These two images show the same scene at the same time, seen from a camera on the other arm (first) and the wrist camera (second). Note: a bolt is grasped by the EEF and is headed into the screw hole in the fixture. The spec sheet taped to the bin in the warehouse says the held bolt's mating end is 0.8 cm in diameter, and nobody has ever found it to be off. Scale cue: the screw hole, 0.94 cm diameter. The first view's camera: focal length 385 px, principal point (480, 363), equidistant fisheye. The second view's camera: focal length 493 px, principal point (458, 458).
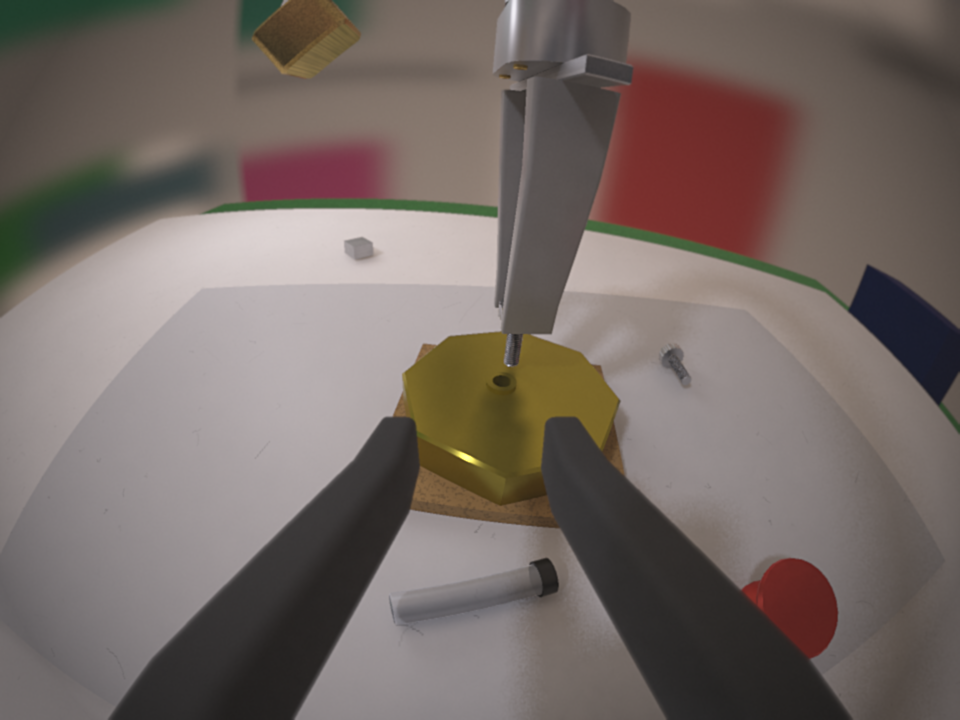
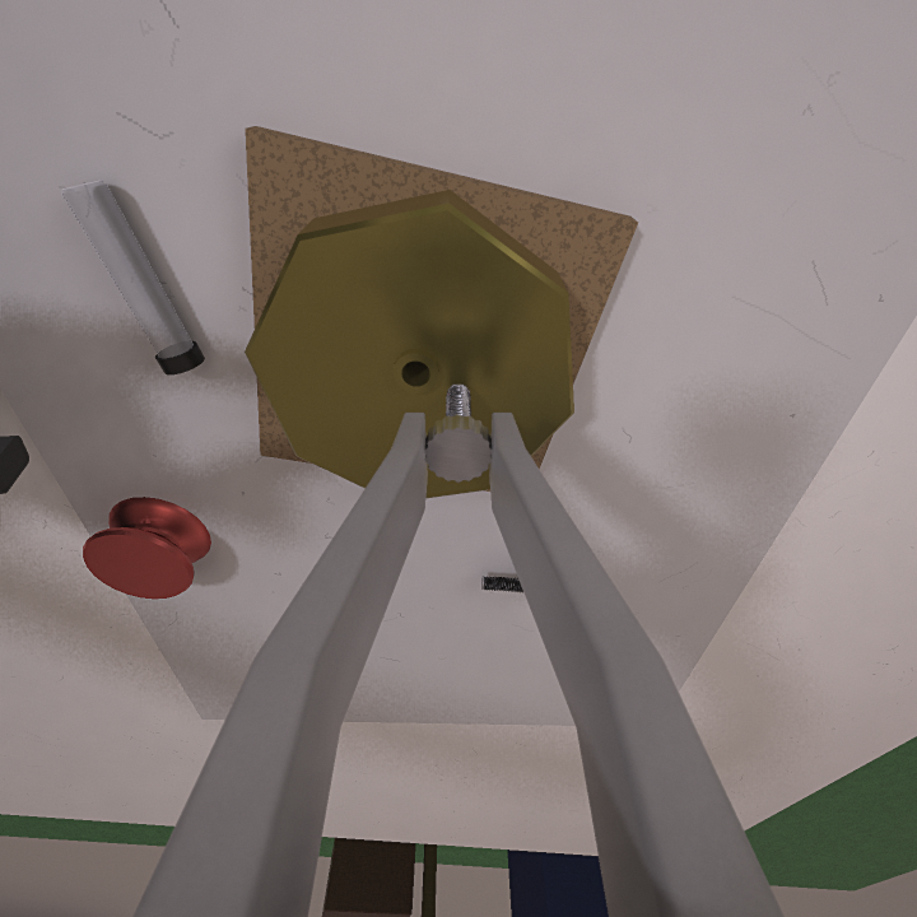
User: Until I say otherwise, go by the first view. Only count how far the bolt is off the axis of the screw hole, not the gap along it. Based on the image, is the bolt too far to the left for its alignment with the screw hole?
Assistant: No
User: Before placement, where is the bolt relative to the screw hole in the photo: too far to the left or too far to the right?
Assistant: It's too far to the right.
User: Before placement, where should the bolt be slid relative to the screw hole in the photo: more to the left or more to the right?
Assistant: It should be slid more to the left.
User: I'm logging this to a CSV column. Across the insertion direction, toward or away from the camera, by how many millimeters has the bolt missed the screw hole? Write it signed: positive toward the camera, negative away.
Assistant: -15.1
